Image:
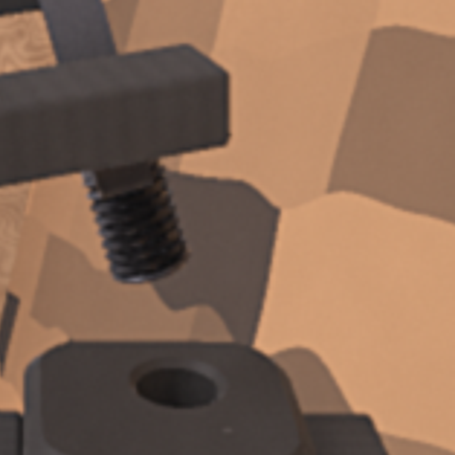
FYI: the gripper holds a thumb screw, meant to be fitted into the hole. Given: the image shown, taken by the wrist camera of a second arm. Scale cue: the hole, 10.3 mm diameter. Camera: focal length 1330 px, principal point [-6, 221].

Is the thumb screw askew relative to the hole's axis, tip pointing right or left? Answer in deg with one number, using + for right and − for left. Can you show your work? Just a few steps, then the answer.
Tip at [150, 267]
30 mm back along its center line: [81, 28]
If it were straight, that would be at [165, 23]
The difference has a component of 84.4 px left
At about 9.0 px/mm, that's 84.4 / 9.0 = 9.4 mm
Its tail end leans asin(9.4 / 30) = 18° that way, so its tip points right
So: 18
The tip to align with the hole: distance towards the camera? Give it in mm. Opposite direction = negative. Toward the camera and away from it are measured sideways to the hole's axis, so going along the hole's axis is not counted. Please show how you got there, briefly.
Tip at [150, 267], hole at [177, 381]
Gap along the axis ≈ 16.7 mm
Pushed straight in, it lands at [144, 387]
Its miss has a component of 7.9 px closer to the camera
Scale that way ≈ 4.17 px/mm
Offset = 7.9 / 4.17 = 1.9 mm
So: -1.9
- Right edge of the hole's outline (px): [219, 385]
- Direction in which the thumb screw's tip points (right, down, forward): [0.30, 0.91, 0.30]
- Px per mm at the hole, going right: 8.0
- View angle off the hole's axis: 59°
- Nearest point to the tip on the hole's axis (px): [186, 262]
